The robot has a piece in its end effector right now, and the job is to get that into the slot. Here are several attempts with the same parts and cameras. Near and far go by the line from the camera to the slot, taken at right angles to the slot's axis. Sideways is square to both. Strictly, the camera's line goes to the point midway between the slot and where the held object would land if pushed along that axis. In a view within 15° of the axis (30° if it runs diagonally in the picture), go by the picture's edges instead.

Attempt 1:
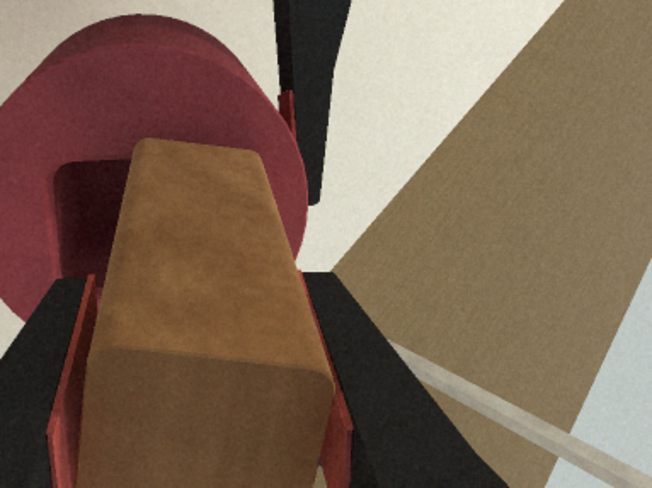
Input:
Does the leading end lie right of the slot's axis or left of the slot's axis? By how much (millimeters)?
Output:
right, 16 mm

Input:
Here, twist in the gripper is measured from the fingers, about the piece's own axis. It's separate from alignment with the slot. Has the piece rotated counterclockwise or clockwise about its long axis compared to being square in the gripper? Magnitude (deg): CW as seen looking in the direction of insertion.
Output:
clockwise, 9°

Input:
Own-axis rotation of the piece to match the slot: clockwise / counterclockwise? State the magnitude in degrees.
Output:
counterclockwise, 9°

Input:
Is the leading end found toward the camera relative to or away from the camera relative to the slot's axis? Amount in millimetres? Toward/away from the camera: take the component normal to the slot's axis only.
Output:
toward, 7 mm

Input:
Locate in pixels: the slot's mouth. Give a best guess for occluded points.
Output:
(125, 227)

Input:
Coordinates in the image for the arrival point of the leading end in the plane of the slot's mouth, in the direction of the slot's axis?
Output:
(191, 199)

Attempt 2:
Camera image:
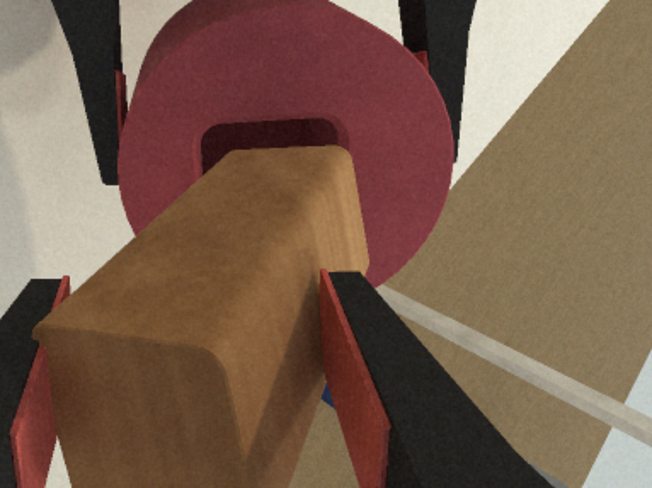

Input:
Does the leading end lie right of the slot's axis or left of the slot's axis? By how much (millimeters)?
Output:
right, 3 mm

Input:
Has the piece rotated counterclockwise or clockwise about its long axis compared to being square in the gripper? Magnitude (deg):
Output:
counterclockwise, 11°

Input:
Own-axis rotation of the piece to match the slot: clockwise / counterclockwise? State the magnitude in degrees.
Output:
clockwise, 9°

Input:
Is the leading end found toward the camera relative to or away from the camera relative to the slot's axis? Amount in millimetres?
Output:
away, 2 mm

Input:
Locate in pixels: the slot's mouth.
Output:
(271, 187)

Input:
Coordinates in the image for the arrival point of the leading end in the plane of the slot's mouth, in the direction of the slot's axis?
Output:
(286, 188)

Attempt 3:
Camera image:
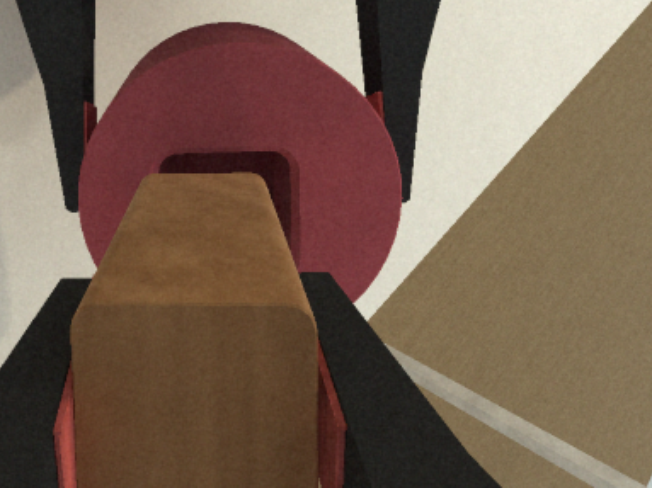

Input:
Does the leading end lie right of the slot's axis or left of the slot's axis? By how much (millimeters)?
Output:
left, 6 mm

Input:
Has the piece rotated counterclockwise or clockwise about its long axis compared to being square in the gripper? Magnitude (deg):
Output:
clockwise, 1°

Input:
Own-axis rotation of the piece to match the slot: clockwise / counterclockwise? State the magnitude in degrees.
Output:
counterclockwise, 1°

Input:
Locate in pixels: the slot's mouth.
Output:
(225, 217)

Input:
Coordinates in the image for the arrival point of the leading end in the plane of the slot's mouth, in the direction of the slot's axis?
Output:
(202, 218)

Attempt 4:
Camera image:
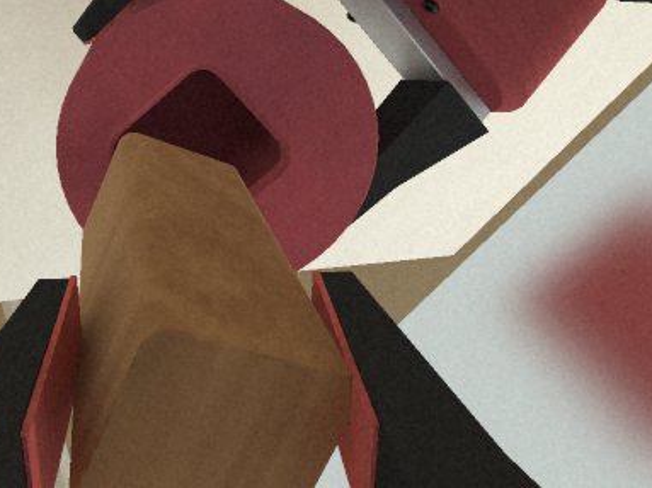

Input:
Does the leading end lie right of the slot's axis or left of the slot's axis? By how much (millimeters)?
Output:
left, 11 mm

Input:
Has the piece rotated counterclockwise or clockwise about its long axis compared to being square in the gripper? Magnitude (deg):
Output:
clockwise, 24°

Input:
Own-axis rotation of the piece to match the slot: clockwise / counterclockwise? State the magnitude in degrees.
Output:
clockwise, 26°

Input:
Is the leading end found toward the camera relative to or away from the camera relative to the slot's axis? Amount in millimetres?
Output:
away, 7 mm

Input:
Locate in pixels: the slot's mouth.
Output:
(198, 154)

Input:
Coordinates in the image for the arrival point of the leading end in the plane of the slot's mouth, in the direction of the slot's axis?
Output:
(160, 183)

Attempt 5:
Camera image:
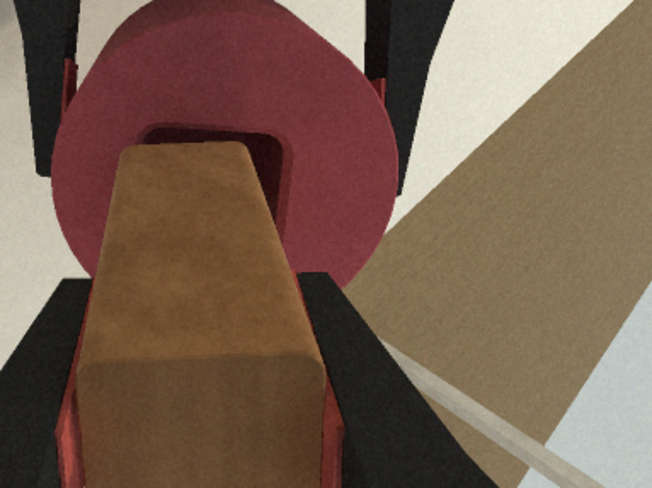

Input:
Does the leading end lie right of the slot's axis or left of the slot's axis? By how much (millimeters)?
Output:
left, 6 mm

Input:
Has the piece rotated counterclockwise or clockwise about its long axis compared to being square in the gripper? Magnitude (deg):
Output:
0°

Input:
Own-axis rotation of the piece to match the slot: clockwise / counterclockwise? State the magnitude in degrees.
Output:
clockwise, 6°

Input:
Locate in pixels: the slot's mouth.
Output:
(209, 199)

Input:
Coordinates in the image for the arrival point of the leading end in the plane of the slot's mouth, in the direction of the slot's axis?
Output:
(185, 200)

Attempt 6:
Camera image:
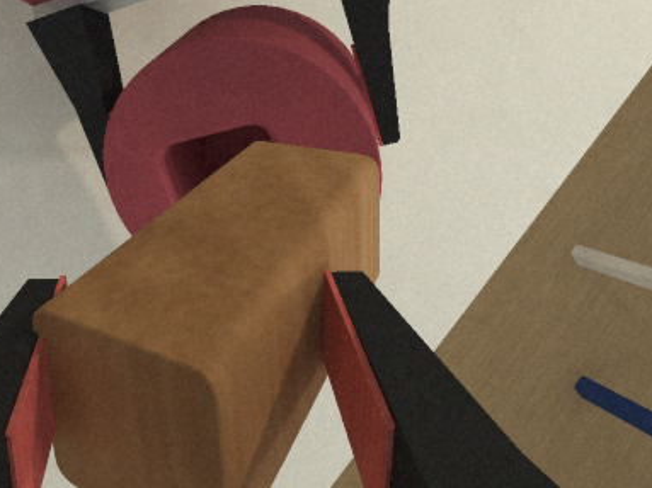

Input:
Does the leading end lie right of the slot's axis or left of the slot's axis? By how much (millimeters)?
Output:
right, 22 mm

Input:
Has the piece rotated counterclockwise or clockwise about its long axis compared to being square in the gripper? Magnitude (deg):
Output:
counterclockwise, 4°

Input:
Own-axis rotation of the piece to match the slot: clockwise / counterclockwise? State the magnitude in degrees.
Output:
counterclockwise, 15°

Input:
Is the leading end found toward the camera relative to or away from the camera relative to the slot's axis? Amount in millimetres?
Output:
toward, 19 mm

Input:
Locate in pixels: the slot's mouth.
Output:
(227, 188)

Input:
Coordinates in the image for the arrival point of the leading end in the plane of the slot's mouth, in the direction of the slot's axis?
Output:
(316, 151)

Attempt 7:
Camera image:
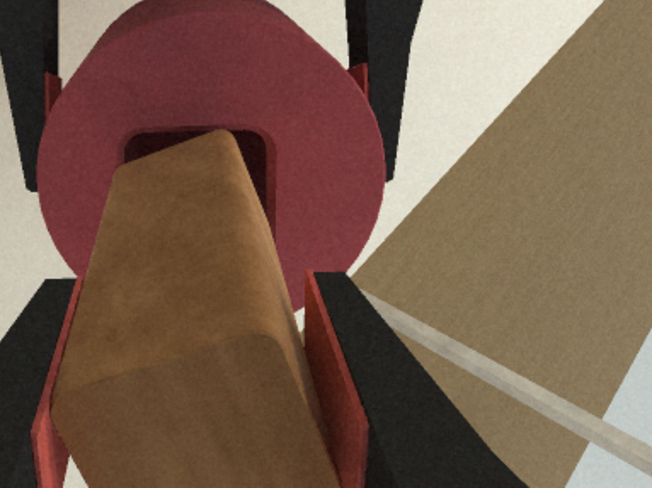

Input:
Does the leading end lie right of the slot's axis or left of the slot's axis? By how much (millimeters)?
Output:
left, 1 mm

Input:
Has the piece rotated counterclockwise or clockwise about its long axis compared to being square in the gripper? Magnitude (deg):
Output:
counterclockwise, 20°

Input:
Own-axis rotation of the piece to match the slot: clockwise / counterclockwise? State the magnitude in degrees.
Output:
clockwise, 20°

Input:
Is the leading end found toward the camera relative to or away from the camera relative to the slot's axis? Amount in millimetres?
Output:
0 mm

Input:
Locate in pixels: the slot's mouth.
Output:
(196, 200)

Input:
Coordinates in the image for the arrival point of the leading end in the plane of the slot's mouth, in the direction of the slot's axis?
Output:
(192, 201)

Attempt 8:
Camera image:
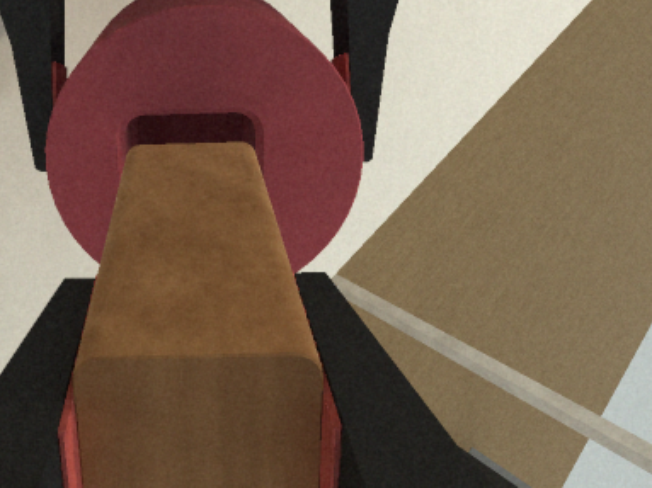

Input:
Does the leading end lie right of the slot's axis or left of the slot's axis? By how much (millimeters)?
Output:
0 mm

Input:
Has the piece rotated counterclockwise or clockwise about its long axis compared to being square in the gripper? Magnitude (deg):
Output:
0°

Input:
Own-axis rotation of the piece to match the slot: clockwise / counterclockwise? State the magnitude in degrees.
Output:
0°

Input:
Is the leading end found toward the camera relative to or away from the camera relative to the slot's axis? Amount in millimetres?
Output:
0 mm

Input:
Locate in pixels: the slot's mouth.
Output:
(191, 177)

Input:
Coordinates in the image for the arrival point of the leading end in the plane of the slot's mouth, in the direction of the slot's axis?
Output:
(191, 177)
